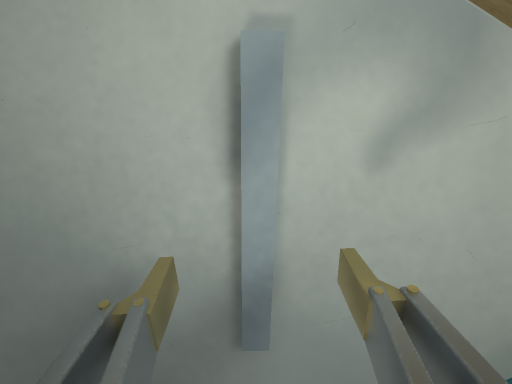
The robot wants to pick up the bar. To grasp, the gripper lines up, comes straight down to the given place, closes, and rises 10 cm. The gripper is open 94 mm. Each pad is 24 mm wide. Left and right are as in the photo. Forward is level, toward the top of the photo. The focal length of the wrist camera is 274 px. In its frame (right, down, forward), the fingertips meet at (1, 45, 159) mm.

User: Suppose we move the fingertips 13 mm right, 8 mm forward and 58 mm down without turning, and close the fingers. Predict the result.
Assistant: It's held firmly, and lifts cleanly.

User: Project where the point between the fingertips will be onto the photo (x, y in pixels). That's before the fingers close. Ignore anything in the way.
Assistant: (272, 212)

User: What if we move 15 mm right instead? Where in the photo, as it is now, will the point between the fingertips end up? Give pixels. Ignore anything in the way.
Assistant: (284, 269)

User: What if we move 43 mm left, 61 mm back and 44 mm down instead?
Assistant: (203, 297)
